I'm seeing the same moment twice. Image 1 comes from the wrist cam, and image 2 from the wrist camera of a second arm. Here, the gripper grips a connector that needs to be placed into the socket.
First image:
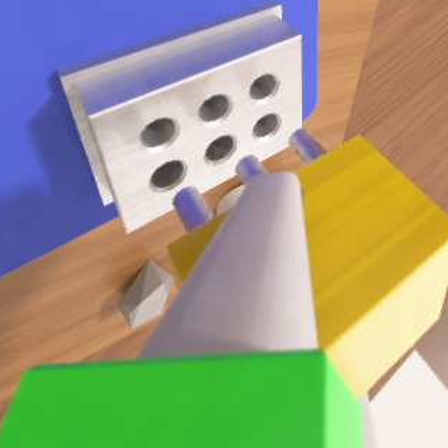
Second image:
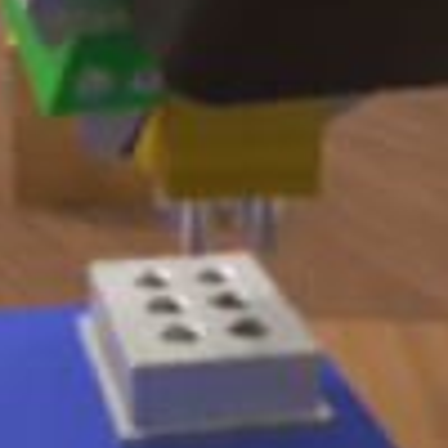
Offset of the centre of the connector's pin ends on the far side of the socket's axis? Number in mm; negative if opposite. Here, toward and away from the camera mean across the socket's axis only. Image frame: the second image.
-0.2
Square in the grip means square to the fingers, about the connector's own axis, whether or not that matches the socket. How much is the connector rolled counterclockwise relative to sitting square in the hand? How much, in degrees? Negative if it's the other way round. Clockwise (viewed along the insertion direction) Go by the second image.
-16
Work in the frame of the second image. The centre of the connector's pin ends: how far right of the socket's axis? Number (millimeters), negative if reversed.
2.5
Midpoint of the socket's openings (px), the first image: (218, 131)
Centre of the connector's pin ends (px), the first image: (247, 186)
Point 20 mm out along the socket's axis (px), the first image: (263, 193)
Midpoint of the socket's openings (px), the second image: (197, 302)
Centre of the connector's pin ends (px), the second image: (214, 226)
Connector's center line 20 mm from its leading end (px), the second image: (217, 116)
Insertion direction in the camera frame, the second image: [0.00, 0.87, 0.49]
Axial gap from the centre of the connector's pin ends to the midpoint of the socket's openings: 15.0 mm
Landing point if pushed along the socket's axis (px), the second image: (211, 303)
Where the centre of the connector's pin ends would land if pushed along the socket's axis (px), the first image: (216, 140)
